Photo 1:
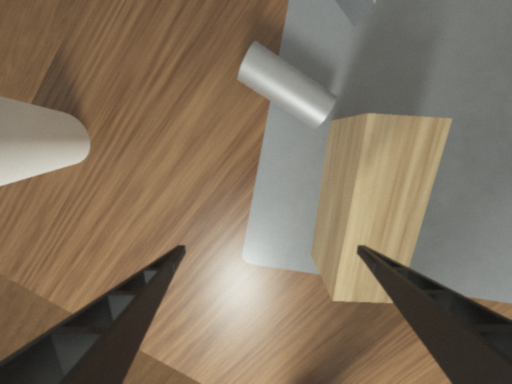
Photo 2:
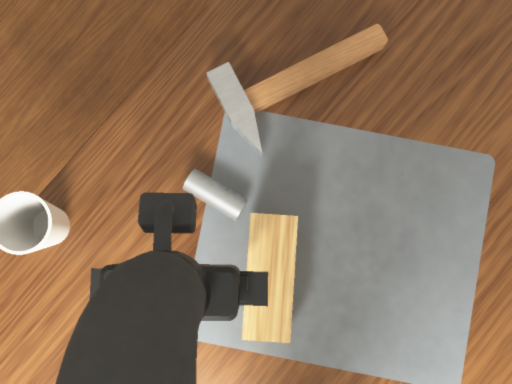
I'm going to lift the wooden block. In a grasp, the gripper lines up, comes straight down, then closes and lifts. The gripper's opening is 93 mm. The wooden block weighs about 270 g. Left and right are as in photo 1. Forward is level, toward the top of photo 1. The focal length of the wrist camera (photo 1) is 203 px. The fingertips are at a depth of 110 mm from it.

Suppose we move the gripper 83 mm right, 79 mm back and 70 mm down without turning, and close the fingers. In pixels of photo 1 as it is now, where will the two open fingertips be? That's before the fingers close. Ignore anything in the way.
[301, 281] and [395, 281]

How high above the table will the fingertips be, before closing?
25 mm

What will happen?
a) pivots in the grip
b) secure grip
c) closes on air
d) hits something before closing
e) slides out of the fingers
c
